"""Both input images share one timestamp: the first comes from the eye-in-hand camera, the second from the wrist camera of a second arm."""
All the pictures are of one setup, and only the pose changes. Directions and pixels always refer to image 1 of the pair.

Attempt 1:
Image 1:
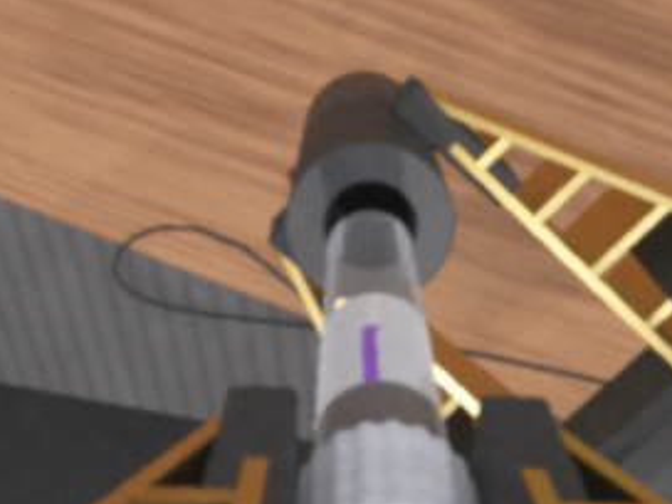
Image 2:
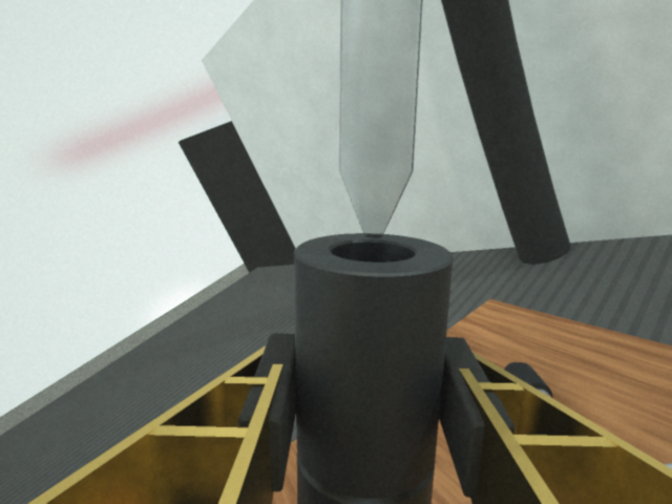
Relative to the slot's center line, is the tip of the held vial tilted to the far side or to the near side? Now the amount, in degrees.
0°

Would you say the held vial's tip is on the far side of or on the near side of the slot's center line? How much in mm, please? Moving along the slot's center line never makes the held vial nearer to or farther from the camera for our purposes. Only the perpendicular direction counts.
Near side, 0.5 mm

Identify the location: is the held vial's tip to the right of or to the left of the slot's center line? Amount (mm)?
Left, 0.4 mm
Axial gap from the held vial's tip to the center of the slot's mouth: 2.4 mm

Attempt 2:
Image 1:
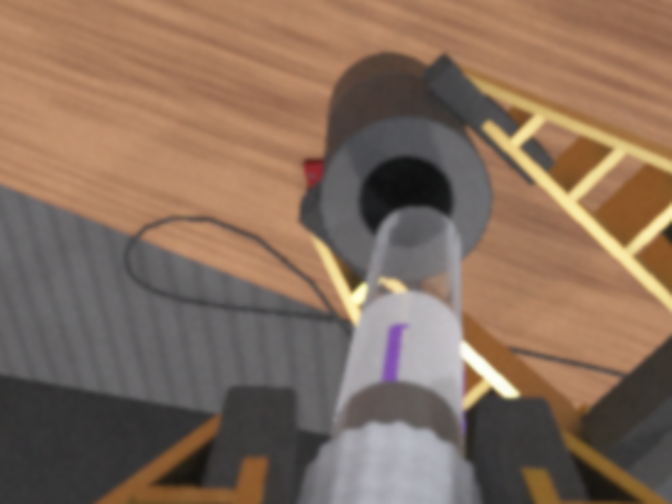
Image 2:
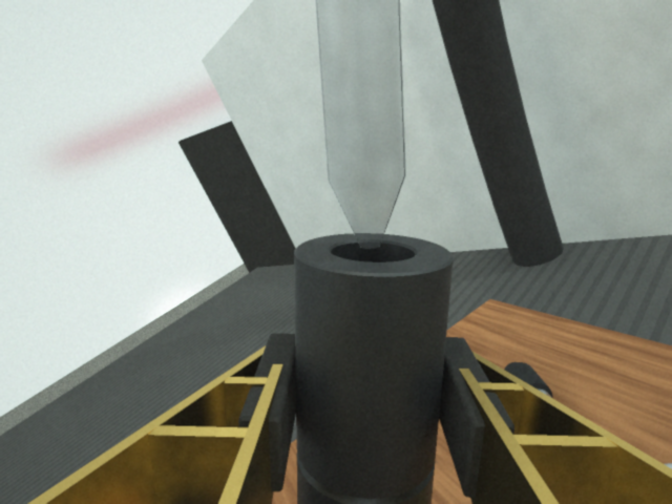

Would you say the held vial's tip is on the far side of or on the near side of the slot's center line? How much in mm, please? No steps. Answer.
Far side, 3.6 mm

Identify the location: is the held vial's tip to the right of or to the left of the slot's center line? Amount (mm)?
Right, 1.6 mm
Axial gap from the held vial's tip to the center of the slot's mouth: 1.5 mm
